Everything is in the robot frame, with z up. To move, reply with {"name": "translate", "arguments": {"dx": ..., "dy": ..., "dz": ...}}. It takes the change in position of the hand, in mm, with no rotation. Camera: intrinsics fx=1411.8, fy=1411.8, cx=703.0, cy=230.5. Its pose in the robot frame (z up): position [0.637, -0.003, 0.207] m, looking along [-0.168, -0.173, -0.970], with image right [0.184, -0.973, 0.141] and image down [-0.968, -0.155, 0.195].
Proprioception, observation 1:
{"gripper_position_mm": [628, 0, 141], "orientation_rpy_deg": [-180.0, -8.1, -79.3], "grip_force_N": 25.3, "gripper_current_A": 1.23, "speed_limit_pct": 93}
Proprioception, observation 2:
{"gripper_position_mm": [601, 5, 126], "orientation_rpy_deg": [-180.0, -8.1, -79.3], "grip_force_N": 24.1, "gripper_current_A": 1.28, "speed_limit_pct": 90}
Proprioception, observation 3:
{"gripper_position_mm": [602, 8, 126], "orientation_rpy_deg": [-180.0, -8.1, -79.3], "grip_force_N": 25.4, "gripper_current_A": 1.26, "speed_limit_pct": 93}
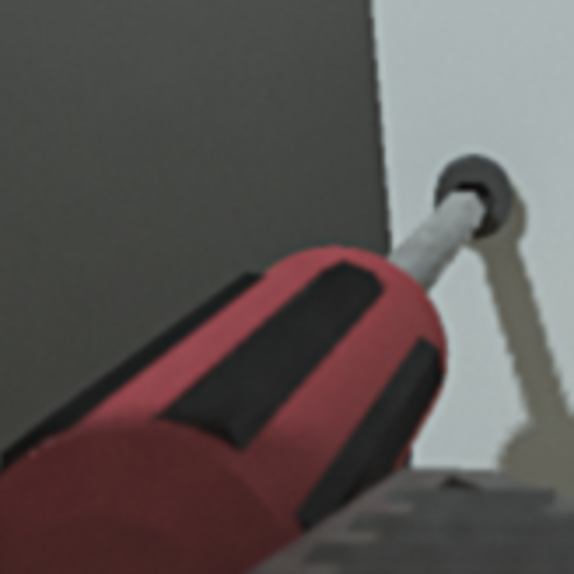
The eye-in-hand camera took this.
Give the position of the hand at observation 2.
[601, 5, 126]

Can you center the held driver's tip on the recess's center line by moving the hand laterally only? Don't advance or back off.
{"name": "translate", "arguments": {"dx": 0, "dy": -1, "dz": 0}}

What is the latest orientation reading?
[-180.0, -8.1, -79.3]
